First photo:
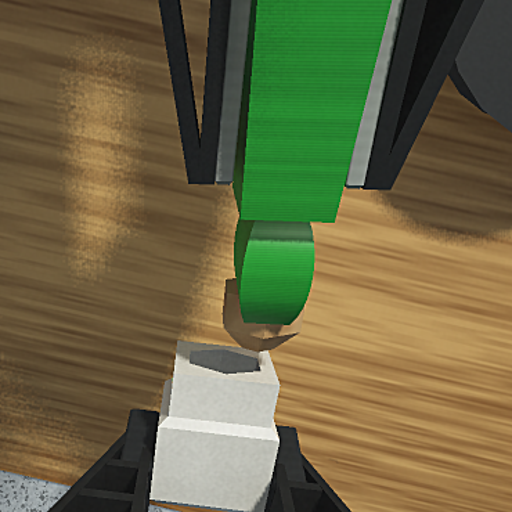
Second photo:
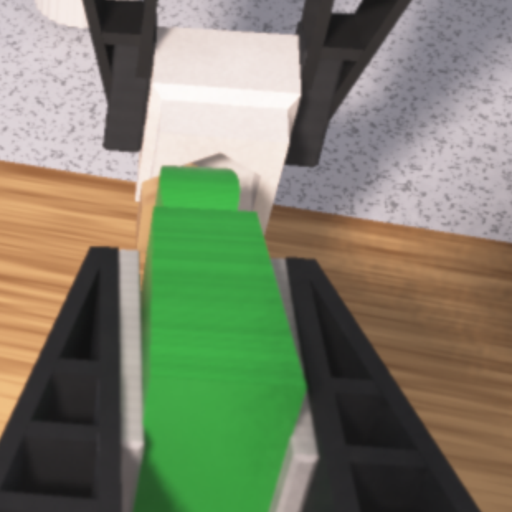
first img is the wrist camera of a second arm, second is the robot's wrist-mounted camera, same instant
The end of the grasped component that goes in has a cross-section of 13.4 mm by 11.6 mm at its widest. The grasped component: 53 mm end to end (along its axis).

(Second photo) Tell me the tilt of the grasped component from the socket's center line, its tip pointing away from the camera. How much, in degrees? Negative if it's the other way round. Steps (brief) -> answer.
If it were straight, the grasped component would be seen about 40° from end-on
It's seen about 35° from end-on
Its back end leans 40 - 35 = 5° toward the camera, so its tip points away from the camera
So: 5
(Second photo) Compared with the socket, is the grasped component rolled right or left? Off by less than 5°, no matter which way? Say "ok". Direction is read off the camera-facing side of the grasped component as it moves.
ok
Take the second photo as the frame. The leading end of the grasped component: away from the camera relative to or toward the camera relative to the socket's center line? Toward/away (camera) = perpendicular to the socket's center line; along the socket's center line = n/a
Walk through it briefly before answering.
The second photo: tip at [182, 188], socket at [212, 191]
The first photo: tip at [256, 345], socket at [224, 360]
Let g be the gap along the axis, d the offset away from the second photo's camera, and s the offset to the right in the second photo
s ≈ -3.9 mm
In the second photo it looks -0.4 mm out along the axis: 0.65 g + 0.76 d + 0.01 s = -0.4
In the first photo it looks 3.1 mm out along the axis: 0.95 g + 0.29 d - 0.06 s = 3.1
Solving: g = 4.3 mm, d = -4.1 mm
So: Toward
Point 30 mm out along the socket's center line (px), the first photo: [256, 164]
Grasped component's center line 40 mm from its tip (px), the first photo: [300, 42]
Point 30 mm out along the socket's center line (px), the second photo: [208, 352]
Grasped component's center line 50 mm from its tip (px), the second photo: [202, 465]
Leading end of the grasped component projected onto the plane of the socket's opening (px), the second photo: [183, 168]
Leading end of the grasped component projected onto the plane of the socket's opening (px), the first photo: [252, 370]
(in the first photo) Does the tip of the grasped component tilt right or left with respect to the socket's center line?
Right
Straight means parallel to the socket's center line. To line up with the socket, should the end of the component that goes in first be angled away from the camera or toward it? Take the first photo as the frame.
toward
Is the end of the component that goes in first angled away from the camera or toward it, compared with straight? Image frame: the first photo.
away
